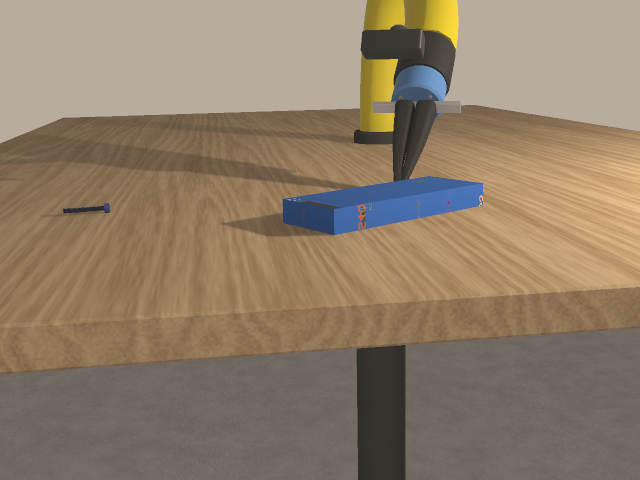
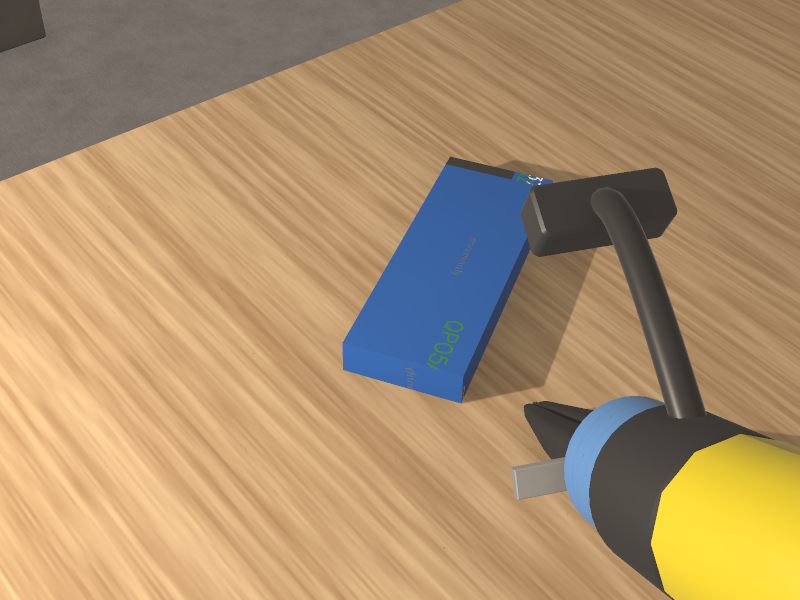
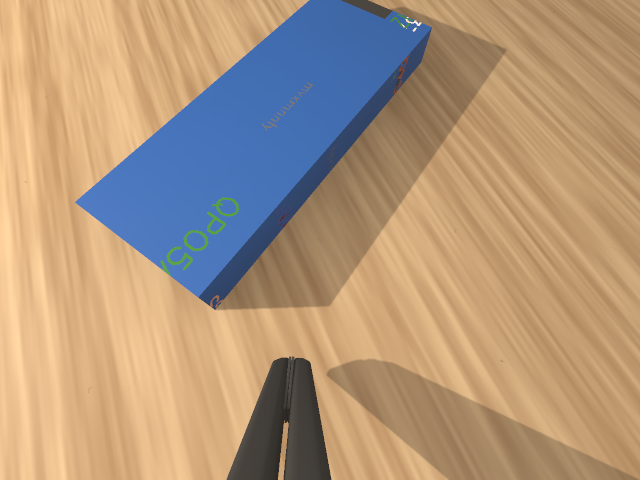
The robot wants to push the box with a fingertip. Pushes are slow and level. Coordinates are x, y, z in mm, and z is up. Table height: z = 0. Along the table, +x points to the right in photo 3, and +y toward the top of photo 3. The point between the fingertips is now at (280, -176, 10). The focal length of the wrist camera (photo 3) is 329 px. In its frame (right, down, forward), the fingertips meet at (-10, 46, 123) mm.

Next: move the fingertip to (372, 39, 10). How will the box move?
It slides along with almost no turn.

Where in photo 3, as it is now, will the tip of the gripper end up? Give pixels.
(446, 5)
